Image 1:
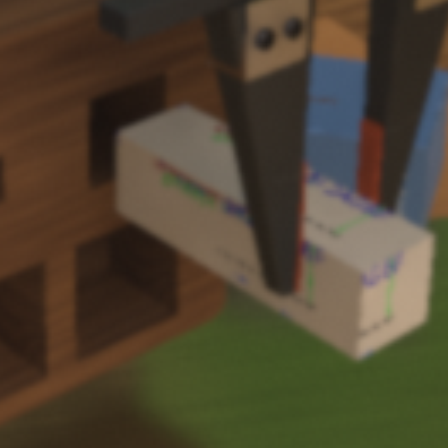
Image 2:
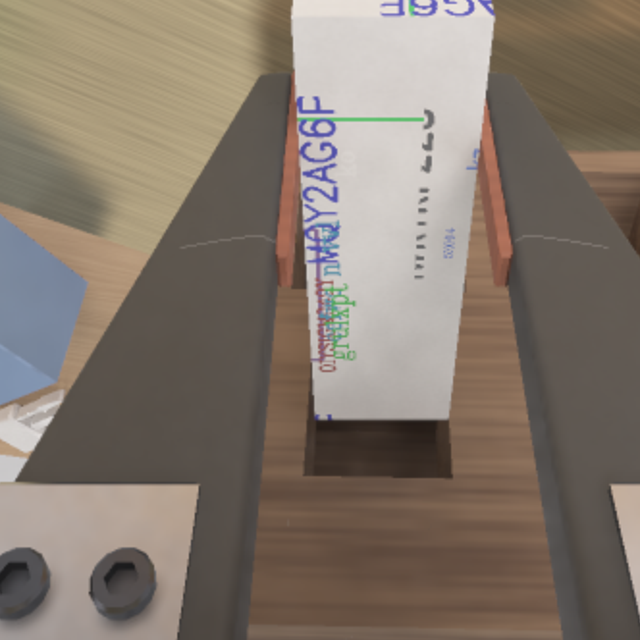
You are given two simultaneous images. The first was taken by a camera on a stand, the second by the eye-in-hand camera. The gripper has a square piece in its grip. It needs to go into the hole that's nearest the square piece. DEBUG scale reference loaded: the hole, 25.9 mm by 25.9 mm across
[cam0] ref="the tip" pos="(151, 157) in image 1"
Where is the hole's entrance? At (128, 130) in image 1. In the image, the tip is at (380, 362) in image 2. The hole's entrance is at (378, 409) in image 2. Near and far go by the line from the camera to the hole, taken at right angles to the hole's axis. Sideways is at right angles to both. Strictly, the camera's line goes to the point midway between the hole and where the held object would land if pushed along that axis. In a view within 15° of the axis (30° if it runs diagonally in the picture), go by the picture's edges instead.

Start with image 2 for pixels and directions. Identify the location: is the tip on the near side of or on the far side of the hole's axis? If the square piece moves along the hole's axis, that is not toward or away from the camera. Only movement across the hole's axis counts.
Far side
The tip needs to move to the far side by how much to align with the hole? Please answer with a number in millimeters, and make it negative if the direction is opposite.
-3.8
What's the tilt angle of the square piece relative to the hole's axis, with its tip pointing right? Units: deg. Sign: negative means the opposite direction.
0.2
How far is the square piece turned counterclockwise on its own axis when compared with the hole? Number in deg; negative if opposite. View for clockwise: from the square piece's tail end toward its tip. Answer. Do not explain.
1.0
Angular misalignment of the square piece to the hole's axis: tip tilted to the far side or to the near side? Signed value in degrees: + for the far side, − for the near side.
-1.0
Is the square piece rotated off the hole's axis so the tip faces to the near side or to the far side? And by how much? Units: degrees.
Near side, 1.0°
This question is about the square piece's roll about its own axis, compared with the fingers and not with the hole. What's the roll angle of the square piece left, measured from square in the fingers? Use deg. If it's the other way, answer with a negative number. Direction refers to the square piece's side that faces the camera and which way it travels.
0.0
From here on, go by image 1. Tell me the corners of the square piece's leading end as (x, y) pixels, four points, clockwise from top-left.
(116, 132), (185, 104), (184, 181), (117, 211)
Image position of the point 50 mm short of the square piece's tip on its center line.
(293, 238)
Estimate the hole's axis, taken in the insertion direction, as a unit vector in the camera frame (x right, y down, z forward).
[-0.65, -0.32, 0.69]
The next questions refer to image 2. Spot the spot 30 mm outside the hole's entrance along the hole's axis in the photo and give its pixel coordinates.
(381, 309)
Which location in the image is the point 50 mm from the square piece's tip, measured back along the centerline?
(385, 155)
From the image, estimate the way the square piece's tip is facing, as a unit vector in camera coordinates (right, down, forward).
[0.00, 0.77, 0.64]
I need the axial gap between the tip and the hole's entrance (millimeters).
9.6 mm
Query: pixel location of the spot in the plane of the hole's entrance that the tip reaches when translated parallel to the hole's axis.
(379, 391)
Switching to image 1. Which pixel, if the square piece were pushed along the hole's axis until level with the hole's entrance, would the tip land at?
(127, 144)
